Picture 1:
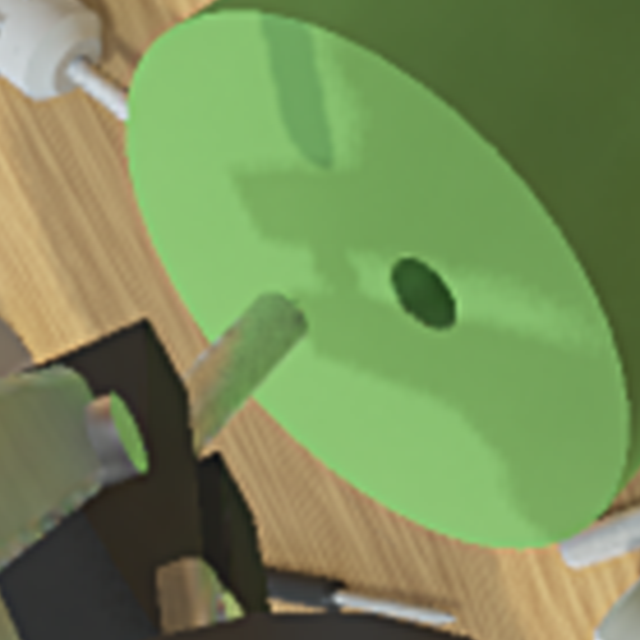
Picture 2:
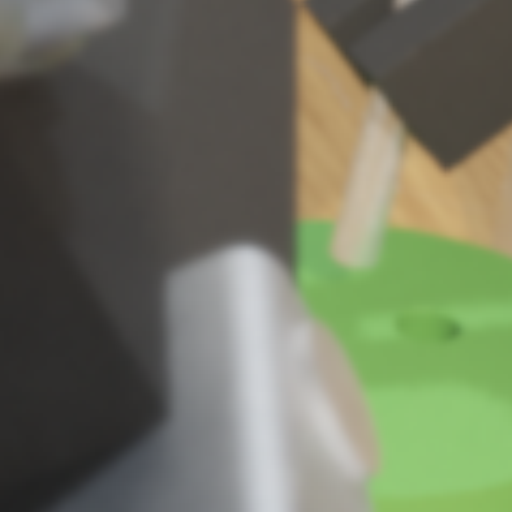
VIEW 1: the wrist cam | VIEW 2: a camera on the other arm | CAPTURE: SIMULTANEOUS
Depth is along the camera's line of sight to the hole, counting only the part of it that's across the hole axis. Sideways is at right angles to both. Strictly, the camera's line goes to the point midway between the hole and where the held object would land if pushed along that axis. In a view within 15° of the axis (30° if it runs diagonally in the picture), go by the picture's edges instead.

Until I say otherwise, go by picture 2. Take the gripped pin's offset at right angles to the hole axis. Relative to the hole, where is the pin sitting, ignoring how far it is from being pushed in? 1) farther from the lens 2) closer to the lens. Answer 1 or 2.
2
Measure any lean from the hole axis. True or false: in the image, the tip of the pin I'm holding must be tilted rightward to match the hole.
True
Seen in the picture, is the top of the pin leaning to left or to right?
right
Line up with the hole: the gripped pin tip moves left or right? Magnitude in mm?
Right, 9.6 mm
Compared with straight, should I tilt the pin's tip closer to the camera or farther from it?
Farther from the camera.
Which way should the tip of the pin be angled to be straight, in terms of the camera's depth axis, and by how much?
Away from the camera, 5°
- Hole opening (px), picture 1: [421, 293]
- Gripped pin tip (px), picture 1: [284, 313]
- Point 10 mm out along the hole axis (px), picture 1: [353, 357]
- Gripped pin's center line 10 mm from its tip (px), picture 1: [225, 377]
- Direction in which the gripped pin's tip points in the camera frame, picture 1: [0.61, -0.61, 0.51]
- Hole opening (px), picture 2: [427, 324]
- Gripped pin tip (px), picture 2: [351, 260]
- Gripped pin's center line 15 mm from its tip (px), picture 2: [382, 144]
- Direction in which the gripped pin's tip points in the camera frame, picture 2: [-0.23, 0.90, 0.37]
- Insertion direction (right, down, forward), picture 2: [-0.06, 0.89, 0.45]
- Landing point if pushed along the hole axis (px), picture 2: [346, 325]
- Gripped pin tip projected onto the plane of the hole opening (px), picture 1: [343, 262]
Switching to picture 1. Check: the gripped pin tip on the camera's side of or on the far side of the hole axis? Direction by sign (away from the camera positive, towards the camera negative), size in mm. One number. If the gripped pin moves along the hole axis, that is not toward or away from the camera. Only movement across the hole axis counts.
6.6
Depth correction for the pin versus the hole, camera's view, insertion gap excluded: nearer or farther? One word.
nearer
